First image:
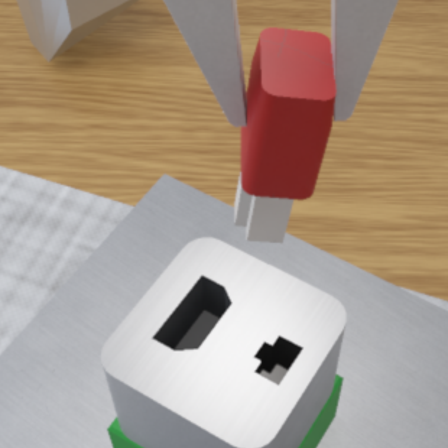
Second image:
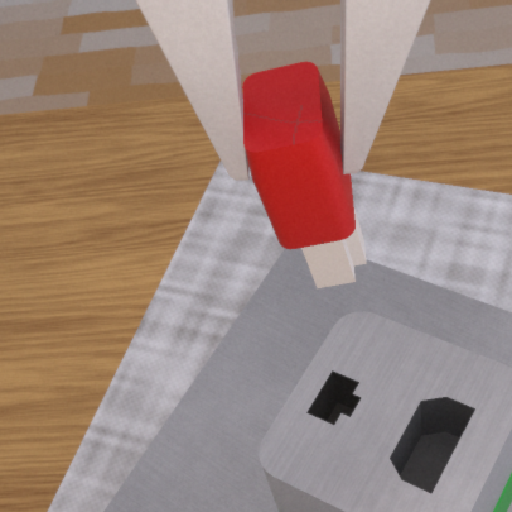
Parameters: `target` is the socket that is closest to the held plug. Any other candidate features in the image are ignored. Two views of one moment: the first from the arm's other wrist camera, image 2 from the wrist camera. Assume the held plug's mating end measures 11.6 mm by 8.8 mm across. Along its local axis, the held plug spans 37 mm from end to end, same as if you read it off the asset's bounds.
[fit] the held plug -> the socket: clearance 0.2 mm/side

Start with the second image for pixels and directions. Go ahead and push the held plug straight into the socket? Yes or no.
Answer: No. Tilt the held plug's tail end 7° to the right, pivoting on its tip. Twist it 32° clockwise, as seen from its tail end. Shift the held plug 4.6 mm to the left and 1.9 mm away from the viewer. Then slide it straight in.
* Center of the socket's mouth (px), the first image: [279, 359]
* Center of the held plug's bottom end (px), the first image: [263, 218]
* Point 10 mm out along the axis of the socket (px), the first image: [280, 338]
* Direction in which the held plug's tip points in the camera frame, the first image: [-0.15, 0.59, 0.80]
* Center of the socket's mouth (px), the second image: [333, 397]
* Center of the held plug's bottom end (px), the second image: [334, 258]
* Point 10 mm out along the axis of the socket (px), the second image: [329, 374]
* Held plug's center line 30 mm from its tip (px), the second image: [292, 138]
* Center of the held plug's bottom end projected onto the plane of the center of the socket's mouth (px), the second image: [354, 401]
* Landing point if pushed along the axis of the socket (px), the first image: [259, 354]
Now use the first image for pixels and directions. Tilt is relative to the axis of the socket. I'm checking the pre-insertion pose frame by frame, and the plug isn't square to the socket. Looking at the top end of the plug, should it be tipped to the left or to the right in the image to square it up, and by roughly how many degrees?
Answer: To the left, about 7°
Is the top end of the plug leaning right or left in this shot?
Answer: Right.
